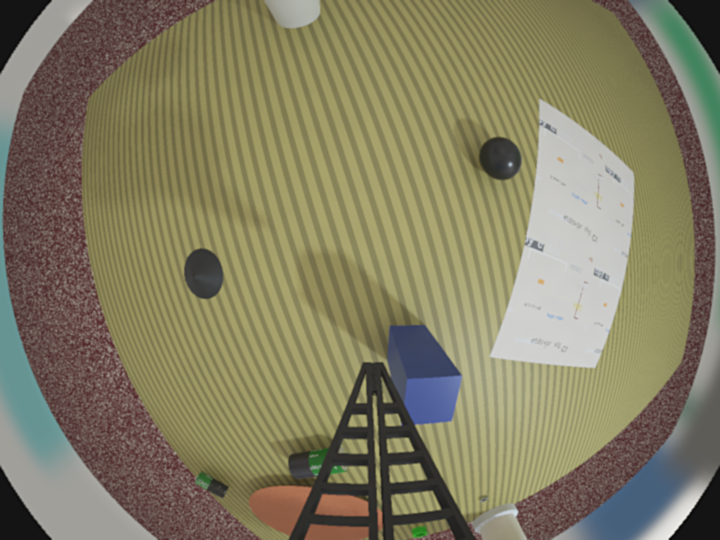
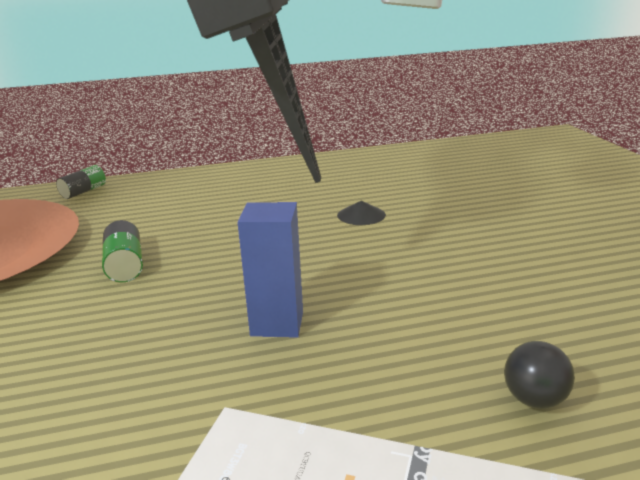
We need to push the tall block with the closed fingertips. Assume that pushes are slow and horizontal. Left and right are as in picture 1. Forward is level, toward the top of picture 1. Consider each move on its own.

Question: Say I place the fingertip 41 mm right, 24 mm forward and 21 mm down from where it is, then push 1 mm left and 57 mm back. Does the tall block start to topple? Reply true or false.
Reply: true

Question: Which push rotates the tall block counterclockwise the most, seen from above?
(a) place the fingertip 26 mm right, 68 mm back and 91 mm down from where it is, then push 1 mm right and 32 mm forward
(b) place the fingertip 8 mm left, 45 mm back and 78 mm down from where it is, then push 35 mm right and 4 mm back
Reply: (b)

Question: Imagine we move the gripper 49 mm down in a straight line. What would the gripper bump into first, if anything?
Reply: Nothing
